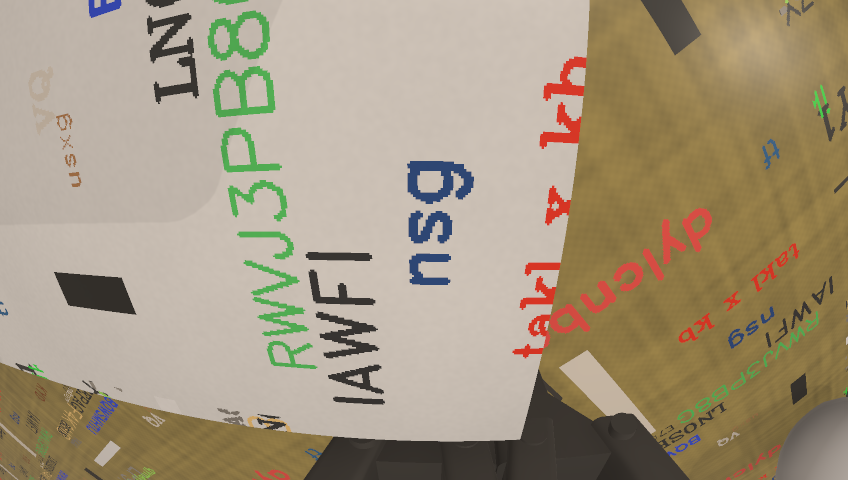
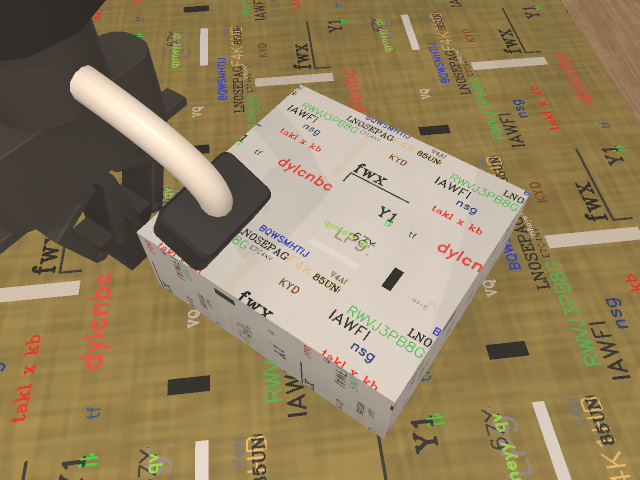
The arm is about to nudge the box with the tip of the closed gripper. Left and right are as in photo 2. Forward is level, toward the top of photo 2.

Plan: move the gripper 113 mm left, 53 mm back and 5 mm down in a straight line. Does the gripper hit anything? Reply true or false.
false
